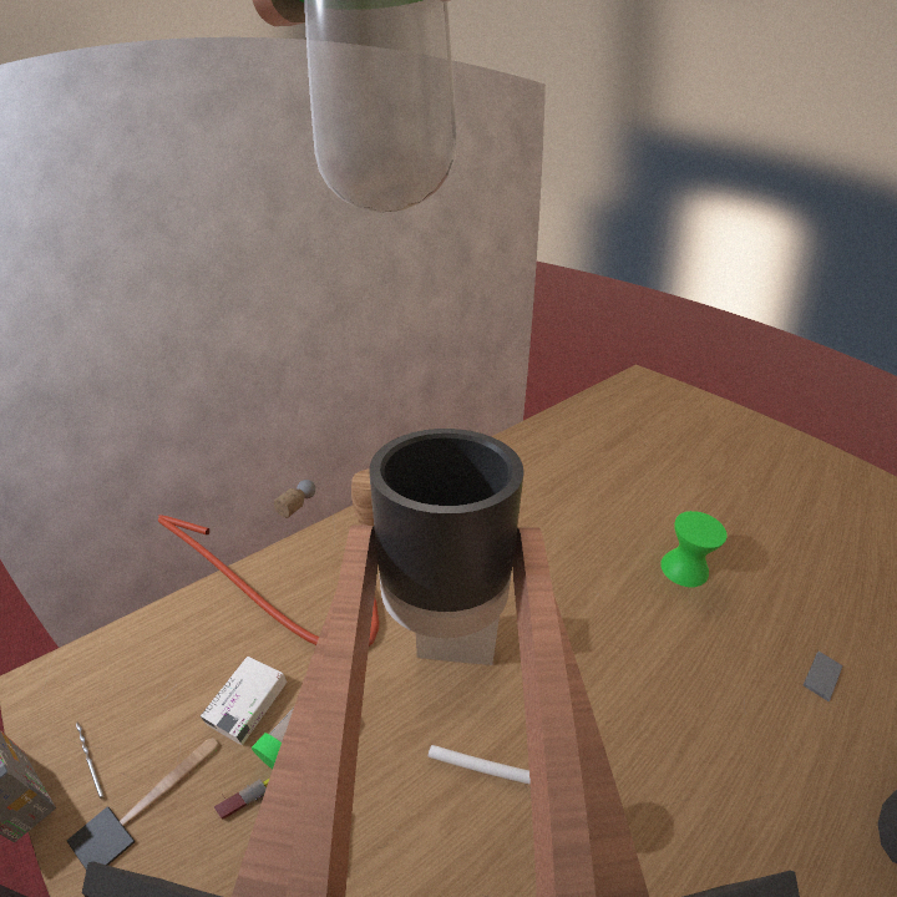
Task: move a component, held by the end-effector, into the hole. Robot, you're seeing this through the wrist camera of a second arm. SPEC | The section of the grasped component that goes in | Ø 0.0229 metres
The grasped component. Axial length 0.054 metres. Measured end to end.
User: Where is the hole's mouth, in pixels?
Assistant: [446, 465]

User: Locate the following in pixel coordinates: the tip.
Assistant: [390, 211]

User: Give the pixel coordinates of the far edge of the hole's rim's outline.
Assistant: [443, 434]

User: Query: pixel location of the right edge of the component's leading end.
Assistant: [404, 209]

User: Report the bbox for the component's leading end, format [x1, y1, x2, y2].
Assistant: [377, 209, 404, 212]

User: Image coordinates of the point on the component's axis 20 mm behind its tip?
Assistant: [382, 95]

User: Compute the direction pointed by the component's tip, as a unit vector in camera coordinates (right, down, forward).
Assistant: [0.06, 0.87, 0.49]

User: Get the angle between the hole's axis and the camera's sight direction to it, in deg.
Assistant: 57 degrees

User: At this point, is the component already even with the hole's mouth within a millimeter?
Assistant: no

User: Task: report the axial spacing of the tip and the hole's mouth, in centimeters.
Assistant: 4.55 cm

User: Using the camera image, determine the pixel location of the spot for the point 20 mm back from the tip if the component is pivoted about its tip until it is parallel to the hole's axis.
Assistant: [390, 94]

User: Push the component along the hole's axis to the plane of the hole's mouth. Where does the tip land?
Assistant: [397, 449]

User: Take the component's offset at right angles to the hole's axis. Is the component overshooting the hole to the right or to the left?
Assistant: left

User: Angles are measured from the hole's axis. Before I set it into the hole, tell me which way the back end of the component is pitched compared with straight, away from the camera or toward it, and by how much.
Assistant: Away from the camera by 2°

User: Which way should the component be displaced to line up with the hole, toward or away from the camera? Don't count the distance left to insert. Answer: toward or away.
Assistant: toward

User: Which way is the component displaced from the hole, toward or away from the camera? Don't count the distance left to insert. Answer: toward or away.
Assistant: away

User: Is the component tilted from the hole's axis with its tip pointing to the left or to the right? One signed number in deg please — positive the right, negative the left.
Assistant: 4

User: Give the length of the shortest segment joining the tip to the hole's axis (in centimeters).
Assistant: 1.12 cm
